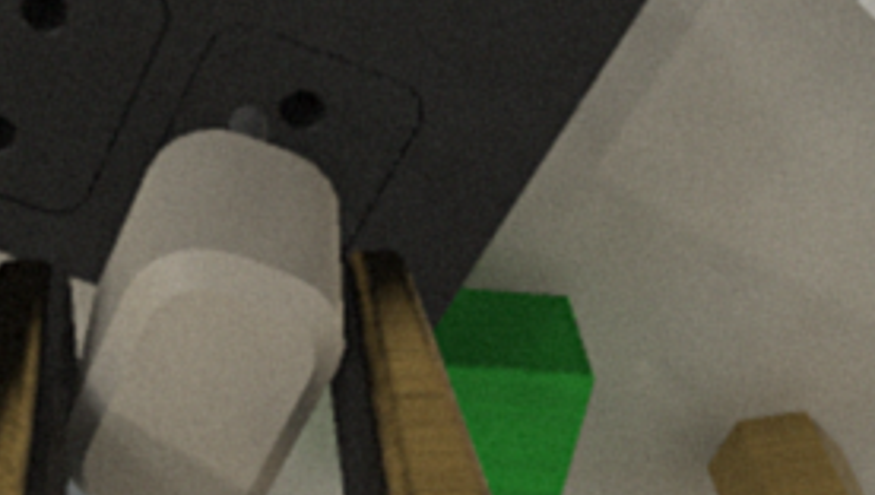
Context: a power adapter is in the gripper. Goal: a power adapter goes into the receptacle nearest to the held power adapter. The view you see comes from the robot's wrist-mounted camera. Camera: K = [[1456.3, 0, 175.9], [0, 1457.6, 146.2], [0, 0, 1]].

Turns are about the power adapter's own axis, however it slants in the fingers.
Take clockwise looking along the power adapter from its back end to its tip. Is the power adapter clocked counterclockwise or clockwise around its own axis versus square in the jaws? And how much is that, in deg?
clockwise, 23°
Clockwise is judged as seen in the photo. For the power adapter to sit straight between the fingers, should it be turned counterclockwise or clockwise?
counterclockwise
